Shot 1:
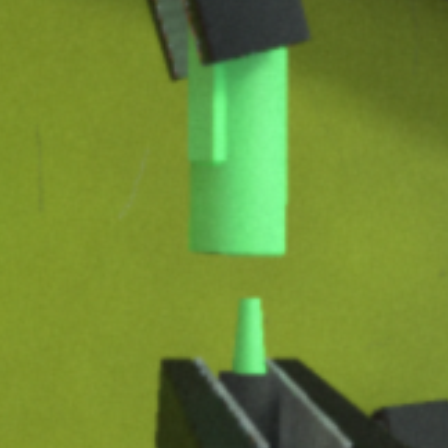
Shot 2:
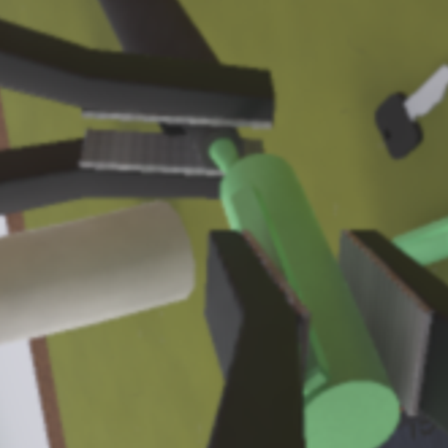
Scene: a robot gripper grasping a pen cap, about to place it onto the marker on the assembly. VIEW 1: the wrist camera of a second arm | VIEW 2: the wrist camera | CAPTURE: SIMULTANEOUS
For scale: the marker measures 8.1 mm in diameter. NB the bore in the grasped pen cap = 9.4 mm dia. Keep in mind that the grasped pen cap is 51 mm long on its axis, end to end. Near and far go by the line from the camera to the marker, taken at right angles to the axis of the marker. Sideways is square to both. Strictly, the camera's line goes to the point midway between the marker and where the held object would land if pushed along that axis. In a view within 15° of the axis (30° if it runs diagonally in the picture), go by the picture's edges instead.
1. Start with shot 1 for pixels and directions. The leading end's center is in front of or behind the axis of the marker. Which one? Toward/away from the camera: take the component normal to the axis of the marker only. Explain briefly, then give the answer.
Shot 1: leading end at (236, 253), marker at (249, 298)
Shot 2: leading end at (258, 187), marker at (237, 176)
Let g be the gap along the axis, d the offset away from shot 1's camera, and s the offset to the right in shot 1
s ≈ -1.6 mm
In shot 1 it looks 5.4 mm out along the axis: 1.0 g + 0.01 d = 5.4
In shot 2 it looks 2.1 mm across the axis (right is positive): 0.69 d - 0.72 s = 2.1
Solving: g = 5.4 mm, d = 1.4 mm
=> Behind
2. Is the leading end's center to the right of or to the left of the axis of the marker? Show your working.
Leading end at (236, 253), marker at (249, 298)
Gap along the axis ≈ 5.4 mm
Pushed straight on, it lands at (236, 298)
Its miss has a component of 13.3 px to the left
Scale that way ≈ 8.32 px/mm
Offset = 13.3 / 8.32 = 1.6 mm
=> Left
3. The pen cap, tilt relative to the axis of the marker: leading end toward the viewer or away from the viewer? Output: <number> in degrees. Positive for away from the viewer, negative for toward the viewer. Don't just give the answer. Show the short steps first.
If it were straight, the pen cap would be seen about 92° from end-on
It's seen about 87° from end-on
Its rear end leans 92 - 87 = 5° toward the viewer, so its leading end points away from the viewer
=> +5
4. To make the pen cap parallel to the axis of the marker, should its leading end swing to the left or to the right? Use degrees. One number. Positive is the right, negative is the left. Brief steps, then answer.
Leading end at (236, 253)
20 mm back along its center line: (237, 86)
If it were straight, that would be at (234, 88)
The difference has a component of 3.3 px to the right
At about 8.28 px/mm, that's 3.3 / 8.28 = 0.4 mm
Its rear end leans asin(0.4 / 20) = 1° that way, so its leading end points to the left
=> +1
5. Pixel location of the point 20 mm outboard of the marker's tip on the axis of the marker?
(248, 130)
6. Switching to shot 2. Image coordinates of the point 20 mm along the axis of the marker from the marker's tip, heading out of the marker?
(275, 248)
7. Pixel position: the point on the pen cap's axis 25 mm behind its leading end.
(297, 284)
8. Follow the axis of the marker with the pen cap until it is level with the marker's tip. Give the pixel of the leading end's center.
(248, 169)
